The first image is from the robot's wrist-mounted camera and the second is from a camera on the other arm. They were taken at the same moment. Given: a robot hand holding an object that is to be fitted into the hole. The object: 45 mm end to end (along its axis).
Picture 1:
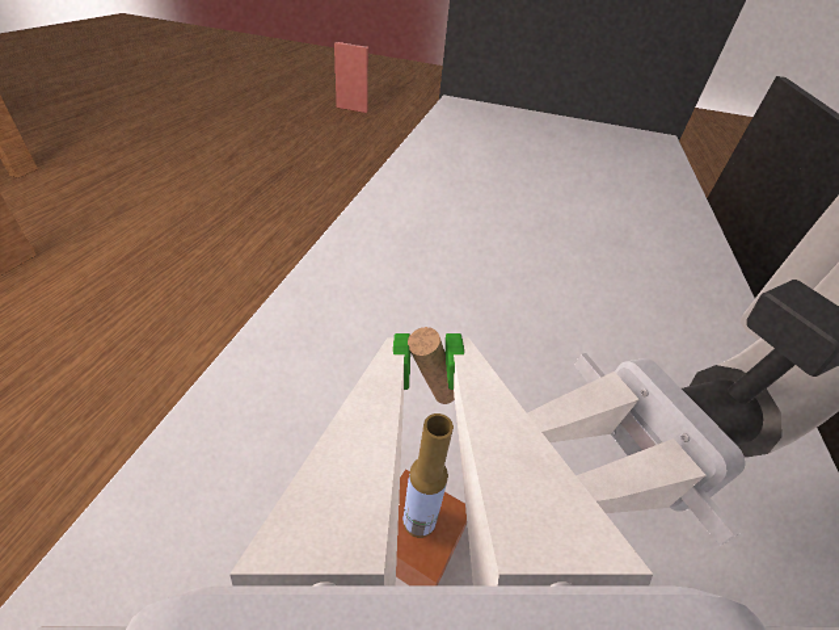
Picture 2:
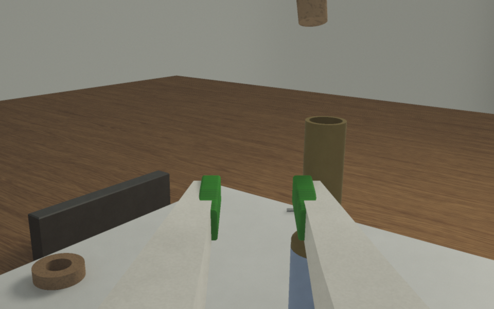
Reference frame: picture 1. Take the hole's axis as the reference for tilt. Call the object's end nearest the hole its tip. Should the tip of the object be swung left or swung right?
It should be swung left.

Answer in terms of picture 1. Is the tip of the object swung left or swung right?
It's swung right.

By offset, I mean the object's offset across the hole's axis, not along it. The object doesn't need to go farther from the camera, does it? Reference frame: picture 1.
Yes, it does.

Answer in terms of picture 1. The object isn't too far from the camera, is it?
No, it isn't.

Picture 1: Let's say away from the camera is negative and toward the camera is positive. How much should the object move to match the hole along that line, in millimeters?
-7 mm

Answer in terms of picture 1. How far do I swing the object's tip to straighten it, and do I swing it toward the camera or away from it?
15°, toward the camera

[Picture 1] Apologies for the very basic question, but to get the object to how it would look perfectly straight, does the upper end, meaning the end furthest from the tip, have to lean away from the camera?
Yes
